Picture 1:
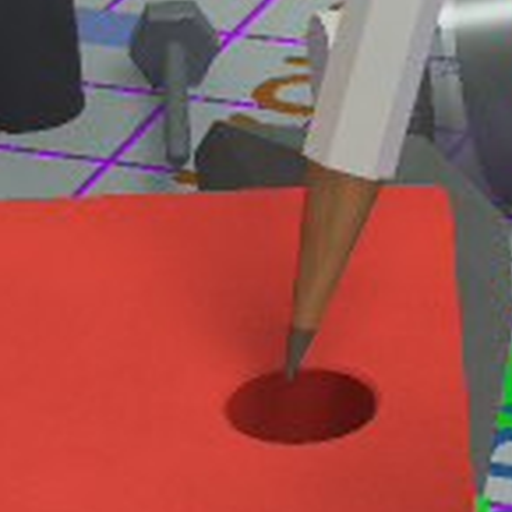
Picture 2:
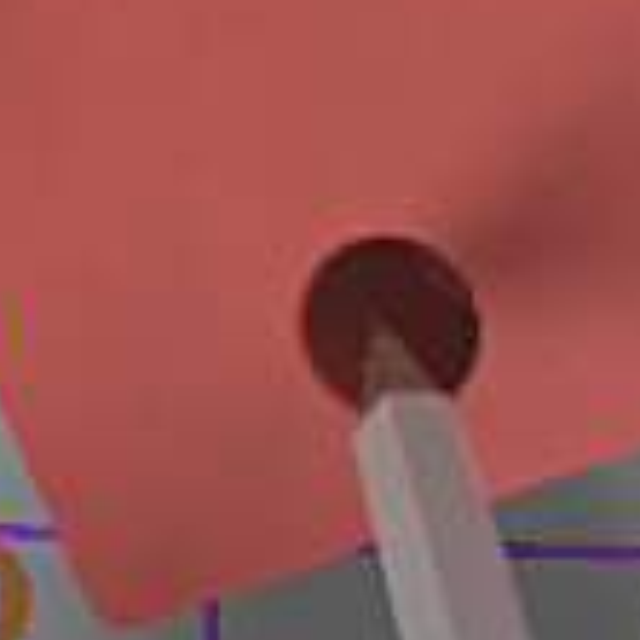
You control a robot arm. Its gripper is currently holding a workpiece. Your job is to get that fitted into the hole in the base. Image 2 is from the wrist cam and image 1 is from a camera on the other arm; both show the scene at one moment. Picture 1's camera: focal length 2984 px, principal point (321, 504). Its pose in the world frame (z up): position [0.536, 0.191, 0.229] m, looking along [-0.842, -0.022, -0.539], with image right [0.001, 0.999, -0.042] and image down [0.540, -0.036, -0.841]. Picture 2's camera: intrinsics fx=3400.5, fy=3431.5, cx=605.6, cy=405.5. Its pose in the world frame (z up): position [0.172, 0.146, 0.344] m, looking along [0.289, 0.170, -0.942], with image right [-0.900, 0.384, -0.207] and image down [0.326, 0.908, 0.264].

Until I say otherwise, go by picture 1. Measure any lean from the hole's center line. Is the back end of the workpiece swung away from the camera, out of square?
Yes

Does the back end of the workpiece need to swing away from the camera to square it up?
No

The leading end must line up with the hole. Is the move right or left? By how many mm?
Right, 1.1 mm

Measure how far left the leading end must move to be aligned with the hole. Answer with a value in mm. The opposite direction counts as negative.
-1.1

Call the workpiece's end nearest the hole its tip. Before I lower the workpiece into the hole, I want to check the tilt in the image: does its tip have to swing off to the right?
Yes
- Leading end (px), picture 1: (287, 377)
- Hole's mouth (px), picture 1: (300, 401)
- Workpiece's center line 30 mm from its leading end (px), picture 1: (366, 97)
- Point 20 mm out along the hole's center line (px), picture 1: (291, 229)
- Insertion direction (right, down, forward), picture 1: [0.04, 0.84, 0.54]
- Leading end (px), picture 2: (377, 322)
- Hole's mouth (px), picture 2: (389, 327)
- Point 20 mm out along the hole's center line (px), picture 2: (322, 388)
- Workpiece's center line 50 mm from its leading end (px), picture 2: (458, 607)
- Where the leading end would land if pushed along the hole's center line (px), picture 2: (386, 314)
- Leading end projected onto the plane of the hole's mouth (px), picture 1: (289, 400)
